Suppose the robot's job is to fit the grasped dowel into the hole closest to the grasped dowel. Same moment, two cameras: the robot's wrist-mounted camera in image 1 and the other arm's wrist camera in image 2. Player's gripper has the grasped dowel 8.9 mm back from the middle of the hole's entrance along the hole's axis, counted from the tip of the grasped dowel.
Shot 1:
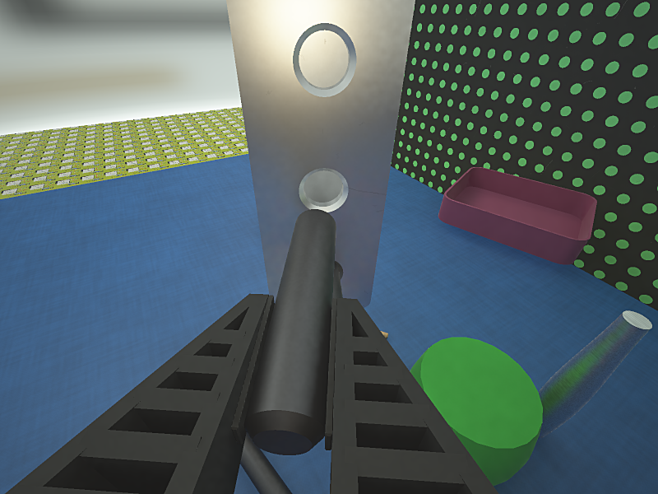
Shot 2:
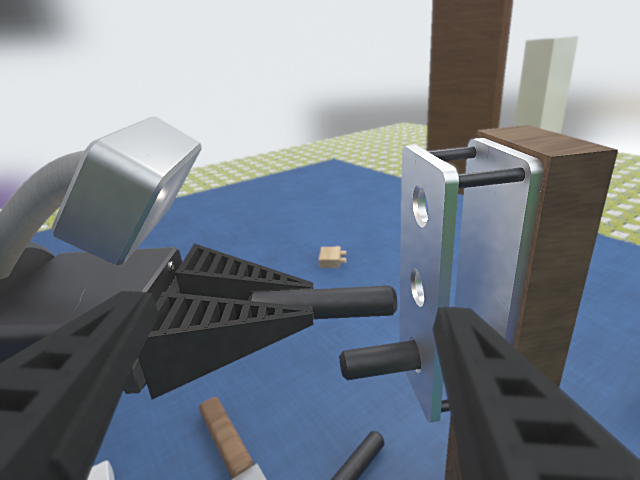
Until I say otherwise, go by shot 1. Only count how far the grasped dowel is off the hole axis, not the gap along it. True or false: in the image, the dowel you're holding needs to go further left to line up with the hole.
False

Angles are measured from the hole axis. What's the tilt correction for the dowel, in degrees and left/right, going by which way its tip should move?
7° left

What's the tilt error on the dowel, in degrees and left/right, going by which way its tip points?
7° right

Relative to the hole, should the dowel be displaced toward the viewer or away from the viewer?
Toward the viewer

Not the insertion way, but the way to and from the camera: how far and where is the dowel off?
7 mm too far from the camera

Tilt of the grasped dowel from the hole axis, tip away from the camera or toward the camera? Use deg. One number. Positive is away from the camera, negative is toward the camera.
2

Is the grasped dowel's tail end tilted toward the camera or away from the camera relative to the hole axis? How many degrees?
Toward, 2°
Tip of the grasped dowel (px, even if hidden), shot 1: (316, 223)
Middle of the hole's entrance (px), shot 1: (323, 191)
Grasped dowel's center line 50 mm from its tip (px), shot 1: (296, 353)
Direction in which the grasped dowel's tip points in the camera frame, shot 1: [0.06, -0.59, 0.81]
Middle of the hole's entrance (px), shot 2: (417, 287)
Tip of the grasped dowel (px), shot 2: (395, 300)
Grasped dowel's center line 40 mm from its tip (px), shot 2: (307, 304)
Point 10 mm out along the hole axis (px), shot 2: (395, 290)
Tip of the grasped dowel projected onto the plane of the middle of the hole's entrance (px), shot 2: (414, 297)
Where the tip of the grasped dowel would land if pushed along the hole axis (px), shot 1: (315, 210)
